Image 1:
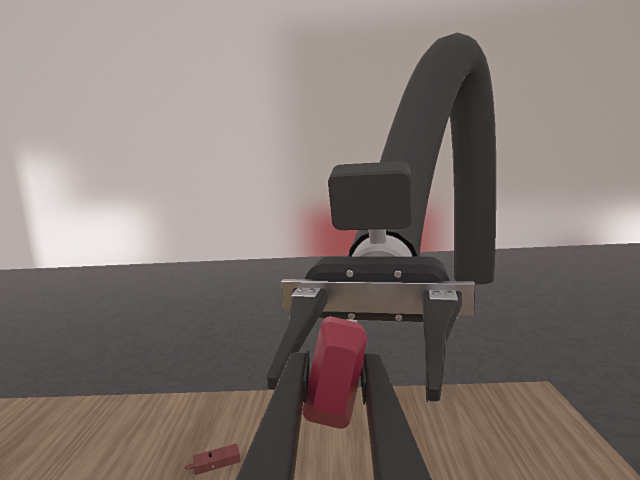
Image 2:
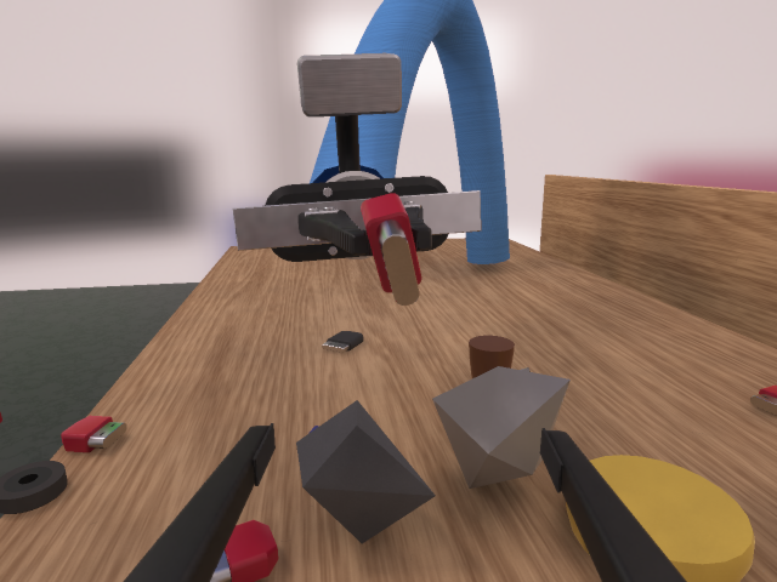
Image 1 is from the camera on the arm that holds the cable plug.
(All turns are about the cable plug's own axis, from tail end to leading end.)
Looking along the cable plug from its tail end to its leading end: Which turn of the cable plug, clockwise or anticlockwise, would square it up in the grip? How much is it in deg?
Anticlockwise, 11.8°

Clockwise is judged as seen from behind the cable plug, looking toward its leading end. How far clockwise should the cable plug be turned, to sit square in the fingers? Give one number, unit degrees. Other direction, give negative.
-11.8

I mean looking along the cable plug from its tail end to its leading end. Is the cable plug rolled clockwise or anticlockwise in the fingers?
Clockwise

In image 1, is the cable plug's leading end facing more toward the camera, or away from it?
Away

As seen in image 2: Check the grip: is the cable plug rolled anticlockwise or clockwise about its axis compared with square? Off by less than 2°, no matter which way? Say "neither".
Anticlockwise
